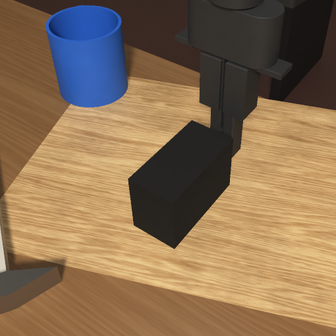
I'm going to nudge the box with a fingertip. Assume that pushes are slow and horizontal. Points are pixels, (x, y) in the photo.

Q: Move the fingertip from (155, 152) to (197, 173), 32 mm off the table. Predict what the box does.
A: It slides, and turns clockwise by about 30° (seen from above).
